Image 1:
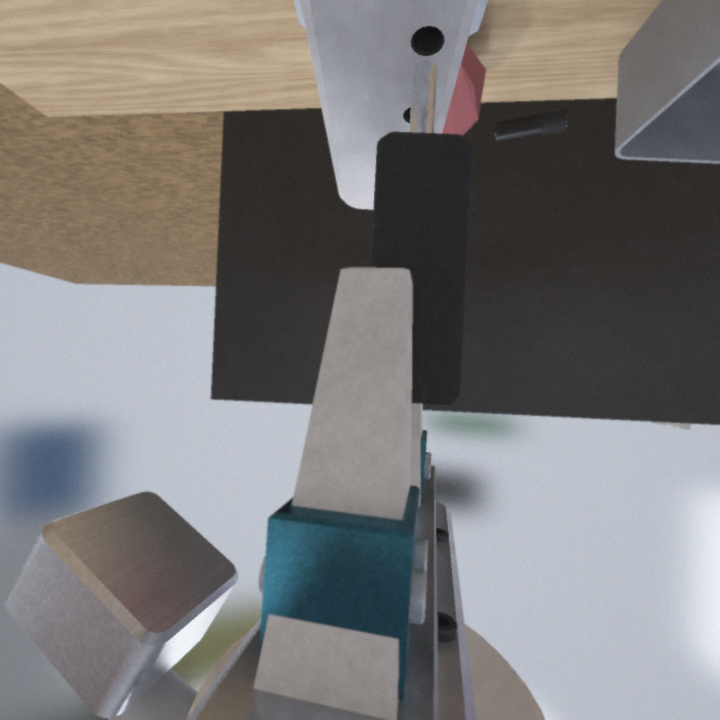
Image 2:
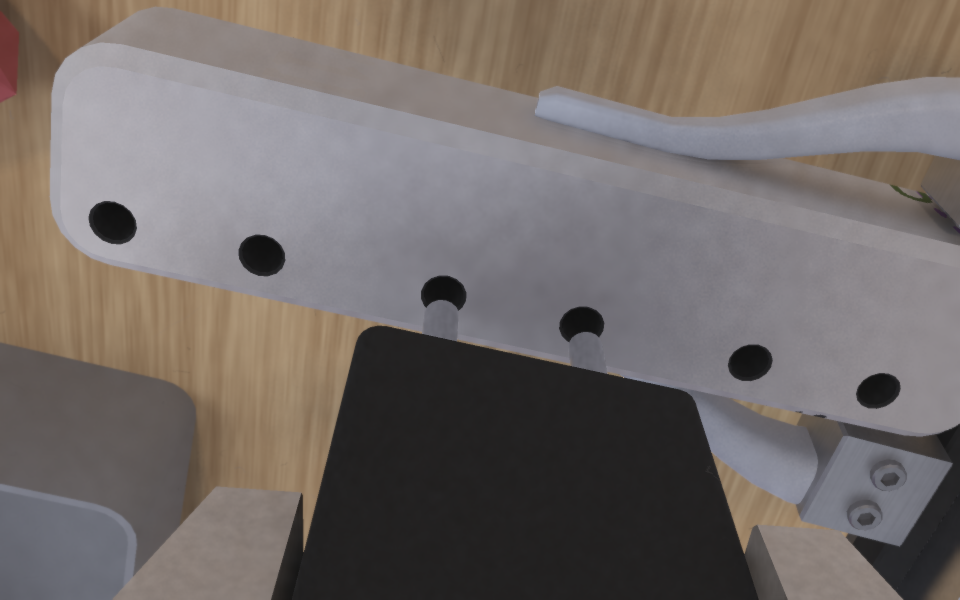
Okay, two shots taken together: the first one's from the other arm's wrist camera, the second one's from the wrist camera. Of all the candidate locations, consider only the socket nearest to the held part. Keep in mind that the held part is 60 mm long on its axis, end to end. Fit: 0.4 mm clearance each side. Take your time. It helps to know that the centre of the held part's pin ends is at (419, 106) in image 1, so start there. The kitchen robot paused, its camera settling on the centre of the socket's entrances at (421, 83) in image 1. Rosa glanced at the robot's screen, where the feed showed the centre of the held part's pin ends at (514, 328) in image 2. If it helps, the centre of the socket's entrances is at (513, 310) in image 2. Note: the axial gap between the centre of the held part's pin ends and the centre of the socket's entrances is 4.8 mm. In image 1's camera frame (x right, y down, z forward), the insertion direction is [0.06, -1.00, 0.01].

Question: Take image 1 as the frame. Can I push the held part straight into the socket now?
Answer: Yes. It's lined up and straight, so guide it straight in.
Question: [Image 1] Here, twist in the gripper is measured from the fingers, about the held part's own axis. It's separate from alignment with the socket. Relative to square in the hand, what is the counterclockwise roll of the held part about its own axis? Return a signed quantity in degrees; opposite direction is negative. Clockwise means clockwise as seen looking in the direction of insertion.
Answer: -9
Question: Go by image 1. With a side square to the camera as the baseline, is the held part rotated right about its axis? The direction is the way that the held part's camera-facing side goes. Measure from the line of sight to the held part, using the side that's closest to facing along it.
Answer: yes
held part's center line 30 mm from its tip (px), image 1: (411, 251)
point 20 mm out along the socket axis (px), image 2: (516, 398)
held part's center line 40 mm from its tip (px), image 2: (521, 558)
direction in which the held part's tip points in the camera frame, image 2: [0.02, -0.49, 0.87]
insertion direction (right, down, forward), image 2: [0.01, -0.49, 0.87]
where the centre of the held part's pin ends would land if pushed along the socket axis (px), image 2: (513, 310)
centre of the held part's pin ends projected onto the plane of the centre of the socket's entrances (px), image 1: (420, 83)
